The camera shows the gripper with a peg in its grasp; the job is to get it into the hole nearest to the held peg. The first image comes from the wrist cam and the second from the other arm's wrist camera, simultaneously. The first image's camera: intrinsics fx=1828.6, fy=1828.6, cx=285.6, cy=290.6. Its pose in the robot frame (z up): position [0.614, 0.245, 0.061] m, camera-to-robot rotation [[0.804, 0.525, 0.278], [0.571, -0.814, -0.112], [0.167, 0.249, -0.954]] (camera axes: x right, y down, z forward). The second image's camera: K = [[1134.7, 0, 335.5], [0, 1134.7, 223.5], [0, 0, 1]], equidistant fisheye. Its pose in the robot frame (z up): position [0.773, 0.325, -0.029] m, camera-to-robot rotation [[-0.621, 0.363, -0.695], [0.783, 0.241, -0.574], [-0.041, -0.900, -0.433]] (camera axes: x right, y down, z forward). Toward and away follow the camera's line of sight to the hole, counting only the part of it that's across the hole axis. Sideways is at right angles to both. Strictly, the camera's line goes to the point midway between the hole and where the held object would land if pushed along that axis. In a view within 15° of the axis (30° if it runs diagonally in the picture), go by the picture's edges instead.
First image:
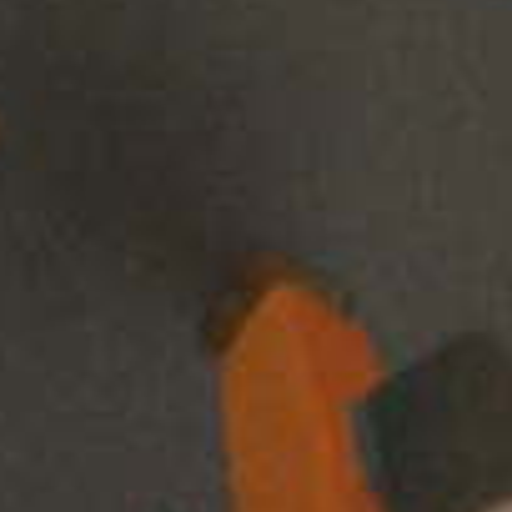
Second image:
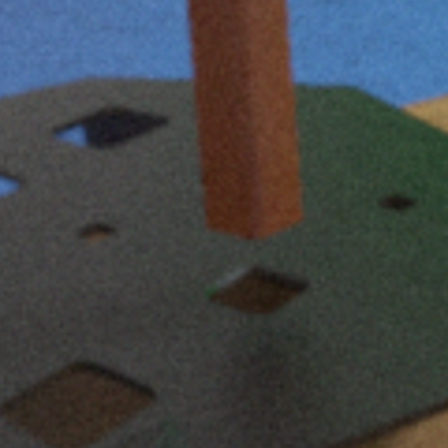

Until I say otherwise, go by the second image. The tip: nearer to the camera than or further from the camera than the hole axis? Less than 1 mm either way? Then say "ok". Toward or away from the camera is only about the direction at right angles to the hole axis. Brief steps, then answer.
The second image: tip at x=254, y=222, hole at x=258, y=289
The first image: tip at x=293, y=355, hole at x=276, y=325
Let g be the gap along the axis, d the offset away from the second image's camera, and s the offset to the right in the second image
s ≈ 0.2 mm
In the second image it looks 9.7 mm out along the axis: 0.88 g + 0.48 d = 9.7
In the first image it looks -0.1 mm across the axis (right is positive): -0.93 d + 0.36 s = -0.1
Solving: g = 10.9 mm, d = 0.2 mm
So: ok

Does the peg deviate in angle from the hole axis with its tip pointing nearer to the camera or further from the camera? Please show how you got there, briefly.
If it were straight, the peg would be seen about 65° from end-on
It's seen about 70° from end-on
Its rear end leans 70 - 65 = 5° further from the camera, so its tip points nearer to the camera
So: nearer

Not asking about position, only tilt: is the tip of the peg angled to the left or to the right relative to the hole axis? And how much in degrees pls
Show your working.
Tip at x=254, y=222
20 mm back along its center line: x=243, y=89
If it were straight, that would be at x=244, y=93
The difference has a component of 0.4 px to the left
At about 7.15 px/mm, that's 0.4 / 7.15 = 0.1 mm
Its rear end leans asin(0.1 / 20) = 0° that way
So: 0°
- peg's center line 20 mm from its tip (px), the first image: x=311, y=428
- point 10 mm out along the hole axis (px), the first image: x=294, y=353
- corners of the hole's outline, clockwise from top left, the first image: x=260, y=243, x=360, y=305, x=293, y=405, x=192, y=345
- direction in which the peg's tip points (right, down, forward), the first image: [-0.07, -0.27, 0.96]
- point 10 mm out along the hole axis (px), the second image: x=253, y=229
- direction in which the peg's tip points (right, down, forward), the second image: [0.05, 0.94, 0.34]
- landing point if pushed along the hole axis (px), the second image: x=259, y=288
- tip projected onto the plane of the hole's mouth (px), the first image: x=274, y=324
